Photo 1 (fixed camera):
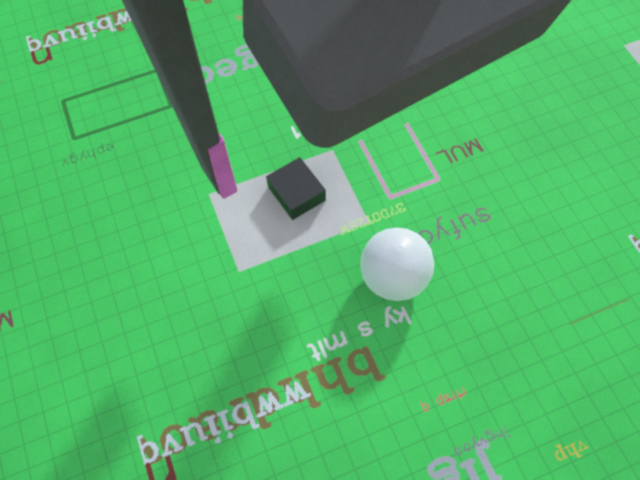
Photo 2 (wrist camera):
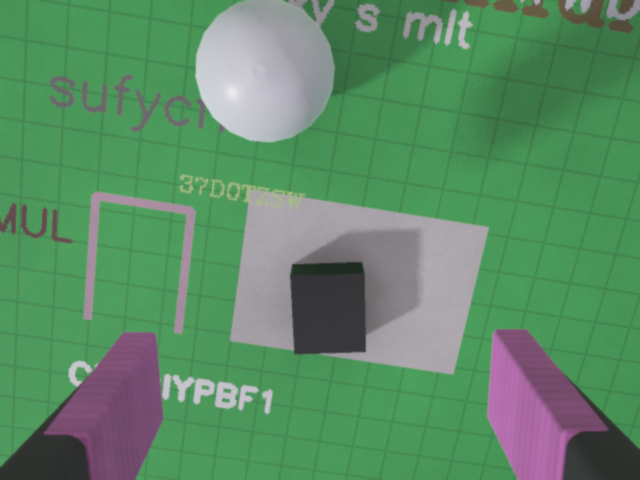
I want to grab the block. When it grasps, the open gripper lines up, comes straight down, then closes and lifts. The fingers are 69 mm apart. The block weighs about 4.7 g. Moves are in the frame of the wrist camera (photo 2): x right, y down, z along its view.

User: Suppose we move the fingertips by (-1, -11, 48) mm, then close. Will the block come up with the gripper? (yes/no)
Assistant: yes

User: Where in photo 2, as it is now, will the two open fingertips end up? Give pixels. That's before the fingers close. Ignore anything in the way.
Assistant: (200, 302) and (439, 300)

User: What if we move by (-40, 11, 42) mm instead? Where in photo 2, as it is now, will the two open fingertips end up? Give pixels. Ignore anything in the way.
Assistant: (56, 383) and (302, 381)

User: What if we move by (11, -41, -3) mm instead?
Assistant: (208, 182) and (546, 179)
